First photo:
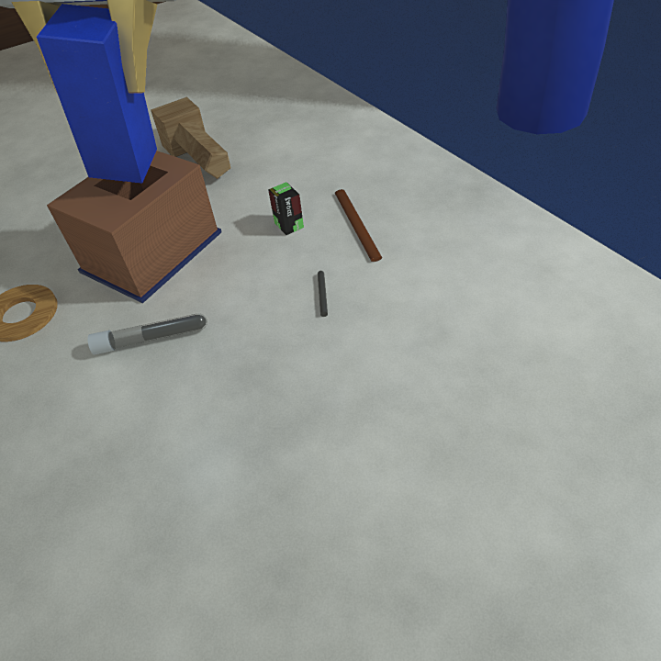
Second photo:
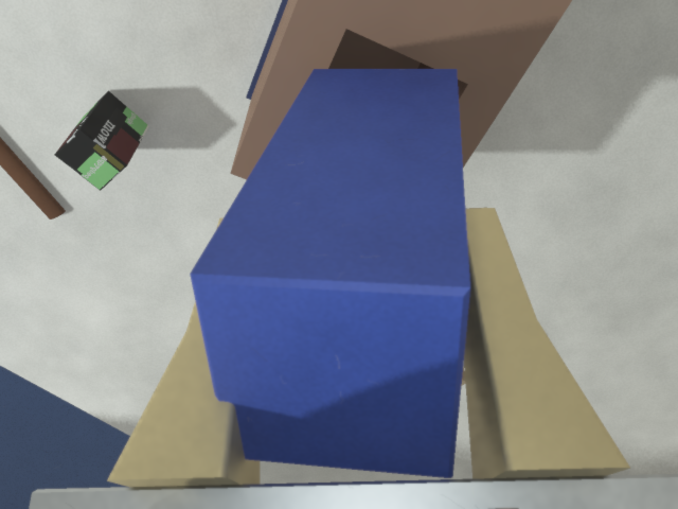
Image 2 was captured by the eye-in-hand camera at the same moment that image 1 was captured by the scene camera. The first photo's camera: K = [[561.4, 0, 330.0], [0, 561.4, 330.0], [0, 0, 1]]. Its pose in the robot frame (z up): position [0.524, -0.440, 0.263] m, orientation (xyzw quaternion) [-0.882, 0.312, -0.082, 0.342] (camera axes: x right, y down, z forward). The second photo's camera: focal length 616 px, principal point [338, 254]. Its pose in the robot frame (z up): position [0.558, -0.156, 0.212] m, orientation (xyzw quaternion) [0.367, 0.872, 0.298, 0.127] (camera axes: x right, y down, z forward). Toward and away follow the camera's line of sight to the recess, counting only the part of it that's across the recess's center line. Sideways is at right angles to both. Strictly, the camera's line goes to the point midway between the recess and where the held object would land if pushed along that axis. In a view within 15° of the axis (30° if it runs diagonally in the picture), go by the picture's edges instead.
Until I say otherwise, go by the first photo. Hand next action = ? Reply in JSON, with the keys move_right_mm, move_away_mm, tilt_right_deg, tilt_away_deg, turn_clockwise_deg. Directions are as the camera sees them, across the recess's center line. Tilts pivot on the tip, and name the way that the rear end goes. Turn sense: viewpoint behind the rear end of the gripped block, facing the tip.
{"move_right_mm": 0.8, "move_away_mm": -0.7, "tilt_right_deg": -4, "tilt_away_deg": 8, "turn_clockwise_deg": 27}
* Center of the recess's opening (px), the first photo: [131, 178]
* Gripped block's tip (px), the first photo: [124, 163]
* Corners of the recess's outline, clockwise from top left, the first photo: [93, 185], [131, 159], [168, 172], [130, 200]
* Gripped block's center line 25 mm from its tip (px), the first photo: [114, 130]
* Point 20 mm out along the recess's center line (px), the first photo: [120, 151]
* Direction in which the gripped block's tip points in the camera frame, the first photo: [-0.06, 0.57, 0.82]
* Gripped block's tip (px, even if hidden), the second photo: [384, 135]
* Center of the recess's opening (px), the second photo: [378, 115]
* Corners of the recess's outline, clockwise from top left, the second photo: [346, 28], [468, 84], [405, 188], [294, 144]
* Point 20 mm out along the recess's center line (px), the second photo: [382, 151]
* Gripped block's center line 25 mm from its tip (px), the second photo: [375, 177]
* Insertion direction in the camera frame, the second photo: [0.00, -0.61, 0.79]
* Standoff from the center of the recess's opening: 11 mm
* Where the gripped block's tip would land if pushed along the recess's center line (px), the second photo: [382, 115]
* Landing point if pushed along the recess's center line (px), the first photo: [129, 178]

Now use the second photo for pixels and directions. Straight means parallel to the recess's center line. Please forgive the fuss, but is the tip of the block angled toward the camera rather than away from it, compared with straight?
No
